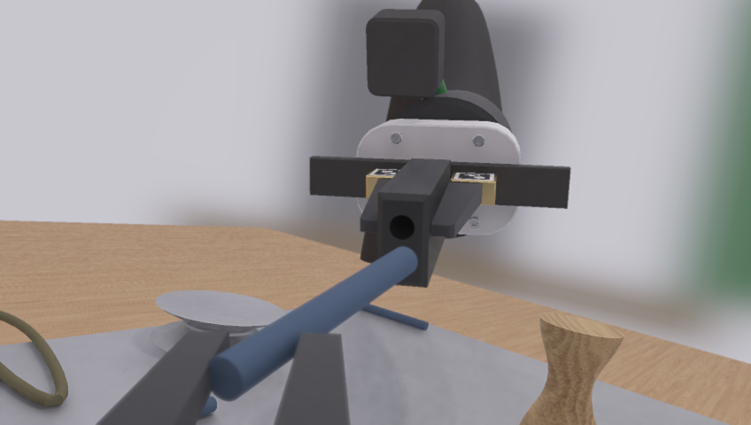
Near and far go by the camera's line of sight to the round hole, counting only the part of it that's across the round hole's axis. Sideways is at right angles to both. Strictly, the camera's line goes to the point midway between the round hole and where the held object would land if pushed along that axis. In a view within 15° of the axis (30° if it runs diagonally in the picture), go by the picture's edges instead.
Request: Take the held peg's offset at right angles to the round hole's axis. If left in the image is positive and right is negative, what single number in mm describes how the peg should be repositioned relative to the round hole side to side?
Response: +4.9 mm

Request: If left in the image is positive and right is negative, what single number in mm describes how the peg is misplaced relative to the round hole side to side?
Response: -4.9 mm

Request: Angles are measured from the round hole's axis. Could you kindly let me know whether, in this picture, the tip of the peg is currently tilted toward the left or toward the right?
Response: The tip is tilted toward the right.

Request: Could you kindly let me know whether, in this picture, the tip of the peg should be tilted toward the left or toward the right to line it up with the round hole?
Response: The tip should be tilted toward the left.

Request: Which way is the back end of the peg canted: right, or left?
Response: It's canted left.
